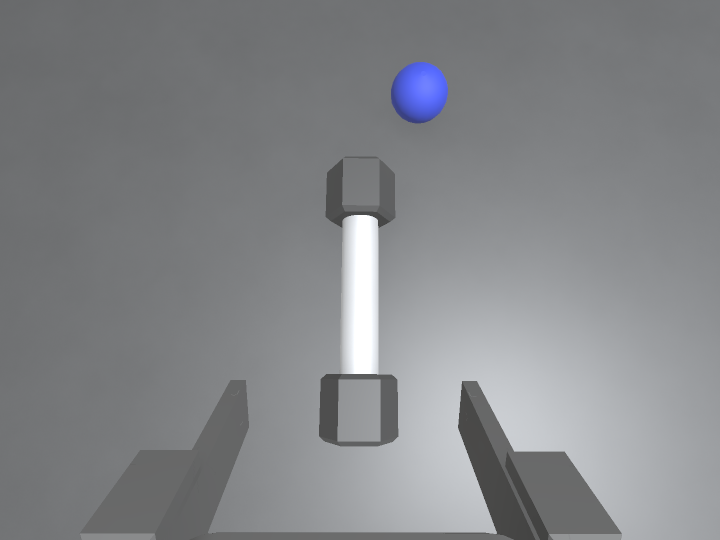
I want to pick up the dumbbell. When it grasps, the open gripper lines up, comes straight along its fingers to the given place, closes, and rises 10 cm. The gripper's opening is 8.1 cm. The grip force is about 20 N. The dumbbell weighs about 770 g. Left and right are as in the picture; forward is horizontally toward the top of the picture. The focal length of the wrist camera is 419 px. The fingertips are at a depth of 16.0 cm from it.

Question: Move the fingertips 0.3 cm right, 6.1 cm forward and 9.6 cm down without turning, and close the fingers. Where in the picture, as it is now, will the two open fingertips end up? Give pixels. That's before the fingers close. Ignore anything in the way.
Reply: (295, 293) and (421, 294)

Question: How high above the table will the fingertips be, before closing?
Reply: 2.2 cm

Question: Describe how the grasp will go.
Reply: It's held firmly, and lifts cleanly.

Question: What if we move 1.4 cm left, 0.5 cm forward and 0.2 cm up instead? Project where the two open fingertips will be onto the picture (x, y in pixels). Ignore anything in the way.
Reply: (211, 388) and (424, 389)

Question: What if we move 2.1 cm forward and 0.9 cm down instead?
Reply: (256, 347) and (451, 349)

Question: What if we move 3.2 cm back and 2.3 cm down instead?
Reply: (256, 479) and (450, 479)

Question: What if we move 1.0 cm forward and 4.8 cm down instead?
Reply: (272, 375) and (435, 376)

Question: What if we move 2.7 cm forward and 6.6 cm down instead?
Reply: (280, 343) and (427, 344)

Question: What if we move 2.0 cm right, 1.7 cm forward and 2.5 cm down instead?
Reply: (307, 359) and (487, 361)

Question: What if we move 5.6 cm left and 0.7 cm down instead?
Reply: (110, 402) and (315, 403)
